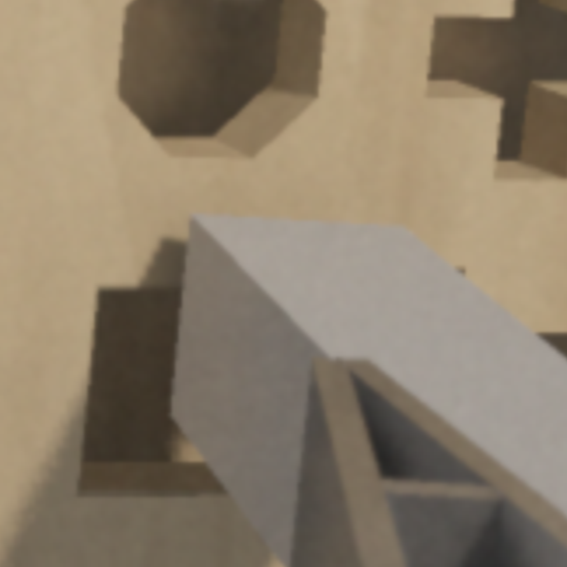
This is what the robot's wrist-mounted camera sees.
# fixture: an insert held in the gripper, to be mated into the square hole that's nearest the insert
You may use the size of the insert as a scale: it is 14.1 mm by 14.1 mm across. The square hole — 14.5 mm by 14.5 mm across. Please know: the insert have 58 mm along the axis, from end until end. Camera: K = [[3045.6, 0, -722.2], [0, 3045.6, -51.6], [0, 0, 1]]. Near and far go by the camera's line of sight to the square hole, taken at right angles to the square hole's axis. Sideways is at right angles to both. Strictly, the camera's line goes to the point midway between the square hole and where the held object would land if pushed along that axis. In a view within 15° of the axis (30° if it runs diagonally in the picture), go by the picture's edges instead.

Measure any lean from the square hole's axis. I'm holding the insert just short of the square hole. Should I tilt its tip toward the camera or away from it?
Toward the camera.

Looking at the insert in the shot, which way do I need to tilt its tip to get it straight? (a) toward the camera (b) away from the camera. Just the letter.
a

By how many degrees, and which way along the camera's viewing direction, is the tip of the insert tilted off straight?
10° away from the camera

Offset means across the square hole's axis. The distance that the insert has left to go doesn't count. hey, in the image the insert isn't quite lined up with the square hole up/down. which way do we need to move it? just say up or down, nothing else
down

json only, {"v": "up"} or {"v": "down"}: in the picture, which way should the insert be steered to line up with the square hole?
{"v": "down"}

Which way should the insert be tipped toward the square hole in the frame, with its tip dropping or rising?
dropping
